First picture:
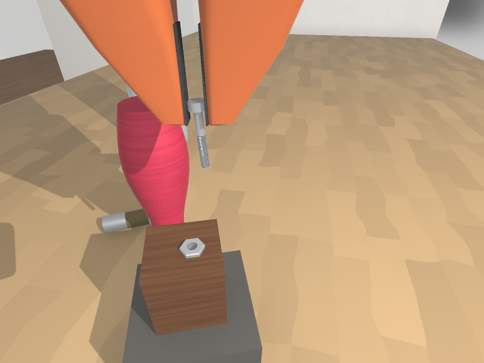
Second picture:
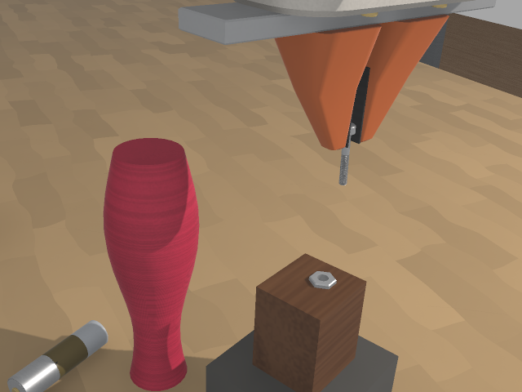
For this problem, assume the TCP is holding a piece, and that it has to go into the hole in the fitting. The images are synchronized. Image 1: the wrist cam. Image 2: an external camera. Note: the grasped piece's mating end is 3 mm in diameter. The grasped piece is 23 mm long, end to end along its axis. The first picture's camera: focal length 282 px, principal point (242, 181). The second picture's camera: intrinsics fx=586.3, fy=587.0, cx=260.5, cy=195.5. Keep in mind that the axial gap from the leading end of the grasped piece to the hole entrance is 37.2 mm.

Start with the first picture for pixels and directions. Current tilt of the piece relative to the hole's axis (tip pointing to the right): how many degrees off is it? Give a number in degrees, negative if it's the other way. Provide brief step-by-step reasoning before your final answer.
Tip at (205, 166)
20 mm back along its center line: (197, 110)
If it were straight, that would be at (200, 110)
The difference has a component of 3.1 px to the left
At about 3.28 px/mm, that's 3.1 / 3.28 = 0.9 mm
Its rear end leans asin(0.9 / 20) = 3° that way, so its tip points to the right
=> 3
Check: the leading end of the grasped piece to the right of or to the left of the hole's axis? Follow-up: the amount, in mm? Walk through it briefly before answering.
Tip at (205, 166), hole at (192, 246)
Gap along the axis ≈ 37.2 mm
Pushed straight in, it lands at (212, 241)
Its miss has a component of 20.3 px to the right
Scale that way ≈ 2.42 px/mm
Offset = 20.3 / 2.42 = 8.4 mm
=> Right, 8.4 mm
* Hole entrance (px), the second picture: (322, 277)
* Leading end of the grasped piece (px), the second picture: (342, 183)
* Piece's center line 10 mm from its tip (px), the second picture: (344, 159)
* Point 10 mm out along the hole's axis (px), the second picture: (325, 255)
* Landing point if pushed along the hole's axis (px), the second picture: (332, 267)
